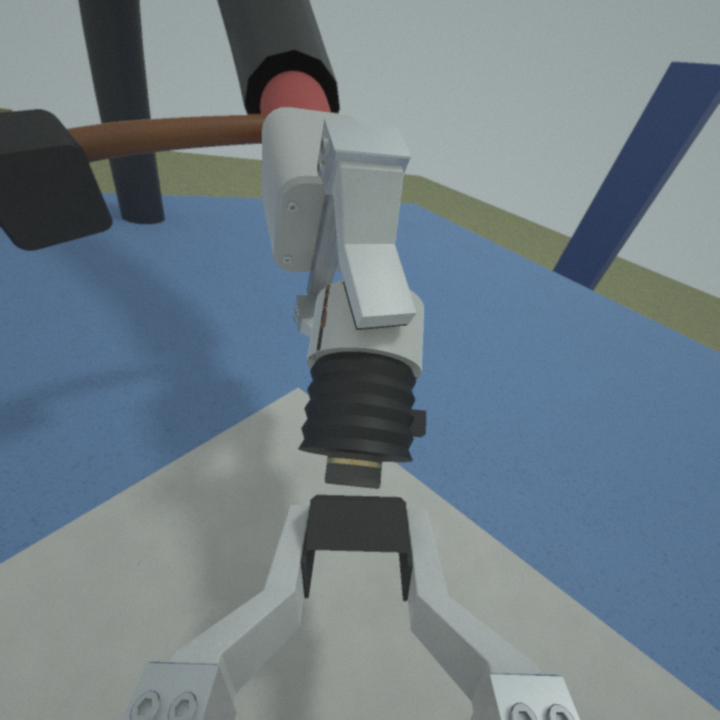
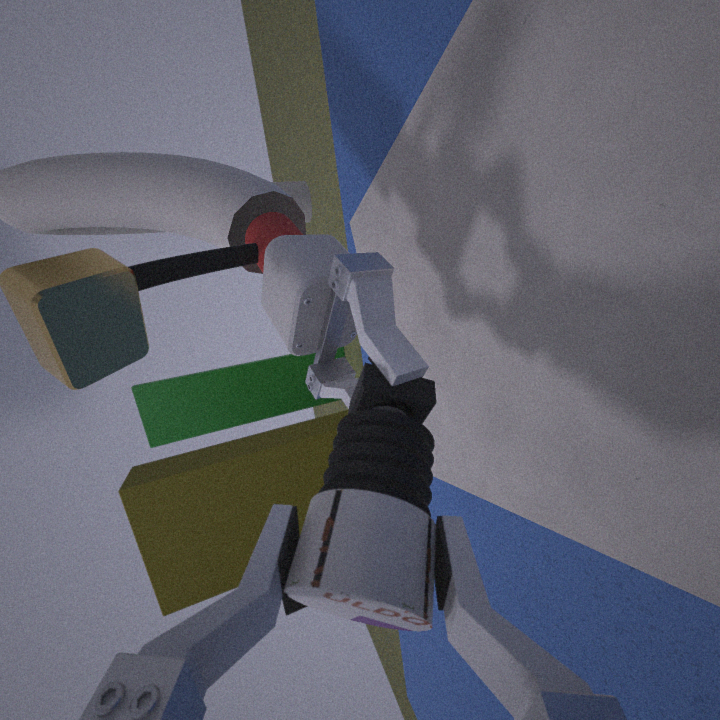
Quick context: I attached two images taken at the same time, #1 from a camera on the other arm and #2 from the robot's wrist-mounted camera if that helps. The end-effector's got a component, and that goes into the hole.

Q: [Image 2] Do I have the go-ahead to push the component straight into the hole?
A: No. Tilt the component's back end 6 deg to the right and 3 deg toward the viewer, pivoting on its tip. Move the component 2.1 mm to the right and 2.9 mm away from the viewer. Then guide it straight in.
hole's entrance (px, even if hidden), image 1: (357,498)
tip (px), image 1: (352,486)
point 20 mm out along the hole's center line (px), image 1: (358,446)
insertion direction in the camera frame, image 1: [-0.03, 0.91, -0.41]
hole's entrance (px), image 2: (392,416)
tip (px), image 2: (387,419)
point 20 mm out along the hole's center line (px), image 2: (391,451)
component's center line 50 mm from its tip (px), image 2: (370,525)
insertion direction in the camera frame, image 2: [0.10, -0.68, 0.73]
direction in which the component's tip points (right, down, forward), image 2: [0.19, -0.70, 0.68]
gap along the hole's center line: 4.1 mm
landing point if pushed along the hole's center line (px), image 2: (388,412)
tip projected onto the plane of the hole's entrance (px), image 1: (351,497)

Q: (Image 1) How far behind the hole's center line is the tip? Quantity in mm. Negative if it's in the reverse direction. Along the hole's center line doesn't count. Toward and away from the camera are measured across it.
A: -2.8

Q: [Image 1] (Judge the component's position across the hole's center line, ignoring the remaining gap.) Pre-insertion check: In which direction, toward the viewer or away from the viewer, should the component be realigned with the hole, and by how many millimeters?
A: Away from the viewer, 2.8 mm

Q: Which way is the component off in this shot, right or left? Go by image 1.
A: It's off to the left.

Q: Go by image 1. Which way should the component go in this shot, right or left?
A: It should go right.
